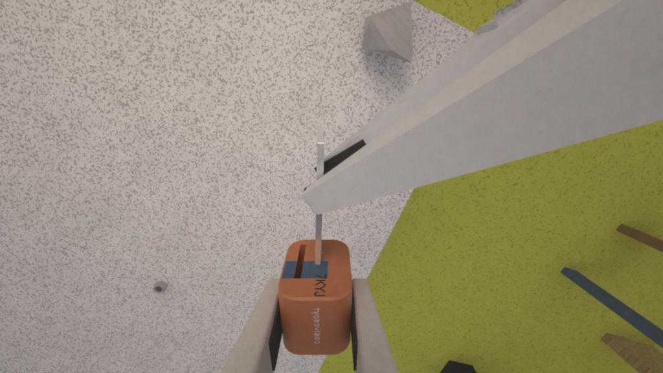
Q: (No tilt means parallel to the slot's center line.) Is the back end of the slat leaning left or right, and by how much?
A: Right, 2°
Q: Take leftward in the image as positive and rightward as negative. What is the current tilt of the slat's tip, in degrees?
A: 2°
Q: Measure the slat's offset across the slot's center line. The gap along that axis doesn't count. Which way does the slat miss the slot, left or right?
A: right
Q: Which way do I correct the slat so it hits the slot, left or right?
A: left
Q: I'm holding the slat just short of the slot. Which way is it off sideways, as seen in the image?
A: Right.
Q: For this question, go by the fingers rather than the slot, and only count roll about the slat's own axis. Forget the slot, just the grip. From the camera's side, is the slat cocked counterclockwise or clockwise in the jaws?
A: counterclockwise
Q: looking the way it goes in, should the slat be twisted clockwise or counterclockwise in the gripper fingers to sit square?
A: clockwise
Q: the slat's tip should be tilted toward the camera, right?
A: yes
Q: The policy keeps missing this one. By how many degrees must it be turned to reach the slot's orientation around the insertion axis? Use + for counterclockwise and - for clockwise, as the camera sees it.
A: -3°
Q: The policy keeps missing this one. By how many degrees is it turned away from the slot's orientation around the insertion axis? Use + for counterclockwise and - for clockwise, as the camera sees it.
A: 3°
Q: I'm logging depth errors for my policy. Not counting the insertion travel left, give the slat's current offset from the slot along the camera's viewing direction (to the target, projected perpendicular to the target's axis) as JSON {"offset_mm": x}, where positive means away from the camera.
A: {"offset_mm": 6.3}
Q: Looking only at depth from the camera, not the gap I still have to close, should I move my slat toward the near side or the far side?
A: Toward the near side.
